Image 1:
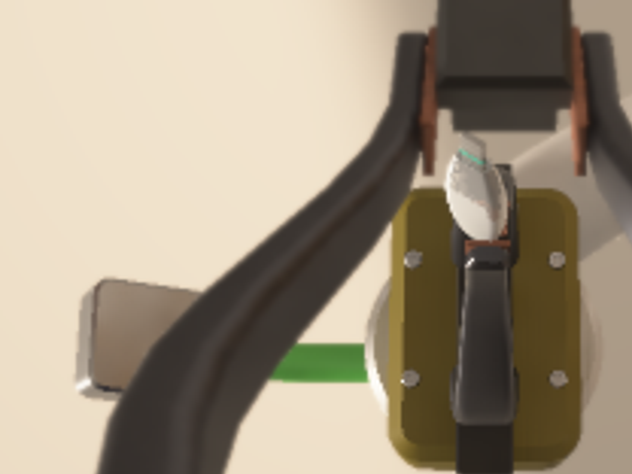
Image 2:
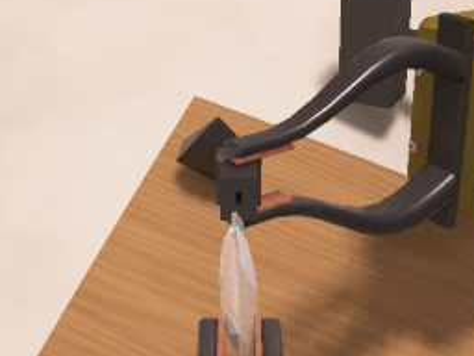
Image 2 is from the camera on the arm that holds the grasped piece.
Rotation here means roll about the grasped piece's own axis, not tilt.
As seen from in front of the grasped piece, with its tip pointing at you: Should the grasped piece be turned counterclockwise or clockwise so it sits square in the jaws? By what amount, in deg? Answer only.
counterclockwise, 32 deg

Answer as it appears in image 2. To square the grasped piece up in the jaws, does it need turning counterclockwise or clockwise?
clockwise
